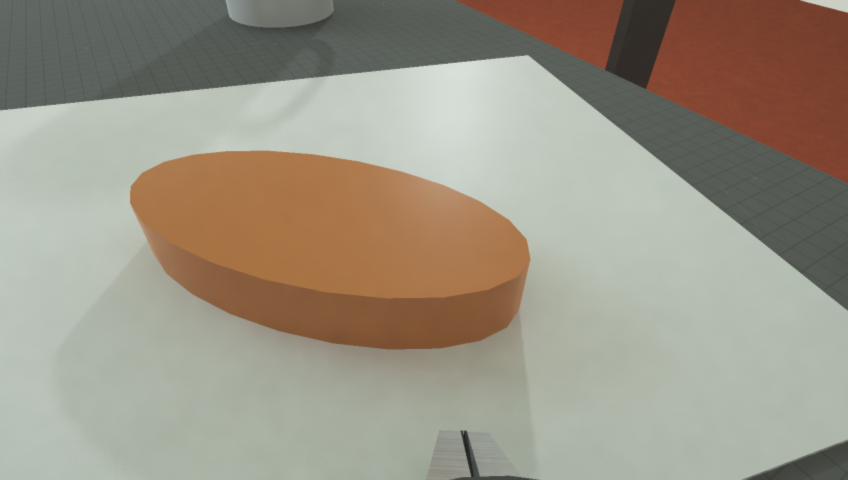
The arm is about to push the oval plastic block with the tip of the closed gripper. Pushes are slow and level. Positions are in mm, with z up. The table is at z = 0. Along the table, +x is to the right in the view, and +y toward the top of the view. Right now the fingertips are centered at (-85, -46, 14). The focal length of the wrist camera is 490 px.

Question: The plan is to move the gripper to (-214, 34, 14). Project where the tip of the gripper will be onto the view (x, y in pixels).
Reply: (109, 236)

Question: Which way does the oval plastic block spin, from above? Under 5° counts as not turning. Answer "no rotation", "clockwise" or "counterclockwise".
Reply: no rotation

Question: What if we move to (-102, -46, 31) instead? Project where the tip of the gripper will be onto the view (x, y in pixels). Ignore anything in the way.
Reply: (399, 410)

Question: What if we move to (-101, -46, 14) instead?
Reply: (404, 444)
